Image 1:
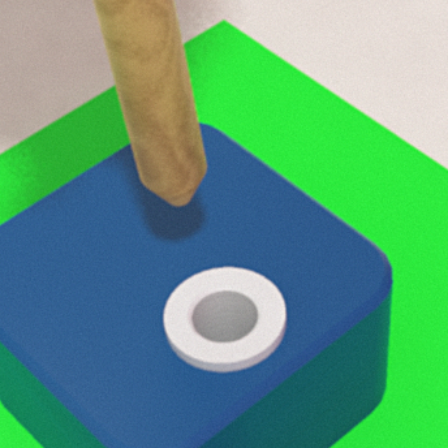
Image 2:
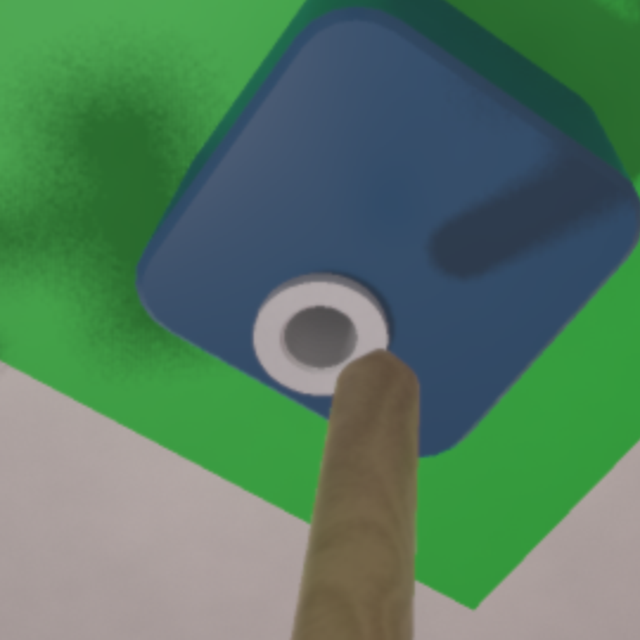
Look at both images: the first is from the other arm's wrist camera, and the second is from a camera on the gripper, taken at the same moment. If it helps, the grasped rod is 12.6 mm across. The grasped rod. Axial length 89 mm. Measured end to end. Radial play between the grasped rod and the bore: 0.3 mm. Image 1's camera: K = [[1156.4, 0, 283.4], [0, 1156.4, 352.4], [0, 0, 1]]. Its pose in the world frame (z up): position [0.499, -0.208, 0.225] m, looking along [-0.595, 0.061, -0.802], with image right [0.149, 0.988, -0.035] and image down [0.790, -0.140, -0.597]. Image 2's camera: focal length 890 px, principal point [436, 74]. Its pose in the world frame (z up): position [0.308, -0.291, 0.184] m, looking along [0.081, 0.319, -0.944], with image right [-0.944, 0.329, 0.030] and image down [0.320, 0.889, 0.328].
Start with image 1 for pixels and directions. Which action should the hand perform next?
Tilt the grasped rod's back end 3 deg right, pivoting on its tip. Shift the grasped rod 5.5 mm right and 14.1 mm closer to the camera. Then push it straight in.
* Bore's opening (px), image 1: [224, 313]
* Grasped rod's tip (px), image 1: [179, 197]
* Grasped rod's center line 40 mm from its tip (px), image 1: [140, 28]
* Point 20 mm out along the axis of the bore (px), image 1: [216, 245]
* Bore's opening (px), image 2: [320, 339]
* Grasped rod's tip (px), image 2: [380, 360]
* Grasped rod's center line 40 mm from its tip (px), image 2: [359, 570]
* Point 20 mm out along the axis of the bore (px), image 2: [309, 416]
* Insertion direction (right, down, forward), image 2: [-0.03, -0.33, 0.94]
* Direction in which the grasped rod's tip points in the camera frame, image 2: [0.00, -0.28, 0.96]
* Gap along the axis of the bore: 19.4 mm
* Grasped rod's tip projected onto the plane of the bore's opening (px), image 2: [383, 291]
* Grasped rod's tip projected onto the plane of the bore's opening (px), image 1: [189, 264]
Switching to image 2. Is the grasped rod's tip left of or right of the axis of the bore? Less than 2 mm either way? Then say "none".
Right
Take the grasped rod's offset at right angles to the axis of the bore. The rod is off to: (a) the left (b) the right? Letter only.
b
